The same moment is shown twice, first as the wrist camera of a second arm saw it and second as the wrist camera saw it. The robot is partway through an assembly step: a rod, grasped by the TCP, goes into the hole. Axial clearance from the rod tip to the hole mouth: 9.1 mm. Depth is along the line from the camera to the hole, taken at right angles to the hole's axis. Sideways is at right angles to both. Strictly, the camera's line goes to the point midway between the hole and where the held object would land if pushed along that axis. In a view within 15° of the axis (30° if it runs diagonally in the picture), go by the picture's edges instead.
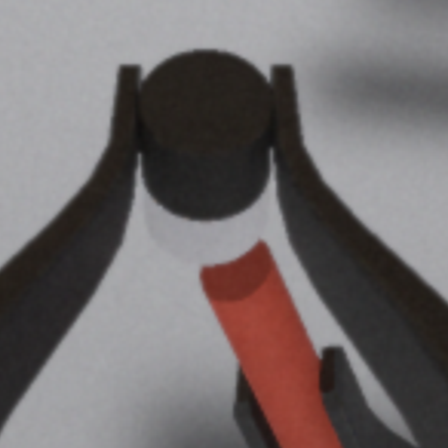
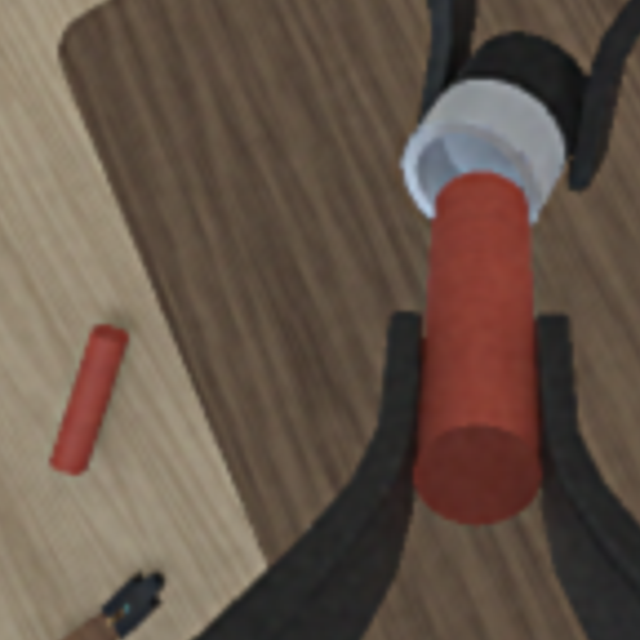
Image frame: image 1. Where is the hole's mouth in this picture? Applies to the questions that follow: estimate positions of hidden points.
(205, 207)
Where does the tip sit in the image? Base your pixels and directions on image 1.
(235, 267)
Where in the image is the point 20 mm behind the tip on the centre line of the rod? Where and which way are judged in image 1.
(276, 352)
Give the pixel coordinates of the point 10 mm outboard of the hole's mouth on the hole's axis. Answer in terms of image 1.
(205, 247)
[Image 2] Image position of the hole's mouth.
(469, 183)
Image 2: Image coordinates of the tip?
(481, 212)
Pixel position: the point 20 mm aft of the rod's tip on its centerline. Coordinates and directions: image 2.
(479, 316)
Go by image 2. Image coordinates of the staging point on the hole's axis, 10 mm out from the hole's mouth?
(440, 229)
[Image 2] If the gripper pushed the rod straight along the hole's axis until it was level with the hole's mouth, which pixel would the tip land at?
(506, 171)
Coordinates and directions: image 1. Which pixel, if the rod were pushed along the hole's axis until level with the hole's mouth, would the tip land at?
(236, 230)
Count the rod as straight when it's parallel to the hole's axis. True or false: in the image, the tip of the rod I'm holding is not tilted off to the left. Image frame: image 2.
False
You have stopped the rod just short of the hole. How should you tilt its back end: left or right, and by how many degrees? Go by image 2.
Left, 16.5°
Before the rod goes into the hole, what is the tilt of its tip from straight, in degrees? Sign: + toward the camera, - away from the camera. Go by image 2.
-13.7°
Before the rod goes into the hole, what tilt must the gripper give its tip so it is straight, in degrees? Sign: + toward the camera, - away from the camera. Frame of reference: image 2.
+13.7°
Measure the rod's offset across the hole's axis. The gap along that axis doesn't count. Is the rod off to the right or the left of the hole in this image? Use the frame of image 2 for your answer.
The right
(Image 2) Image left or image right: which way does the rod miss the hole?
Image right
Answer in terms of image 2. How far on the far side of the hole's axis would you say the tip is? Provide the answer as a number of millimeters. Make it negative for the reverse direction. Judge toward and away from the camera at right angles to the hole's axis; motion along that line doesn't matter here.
-5
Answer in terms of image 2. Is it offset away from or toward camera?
Toward
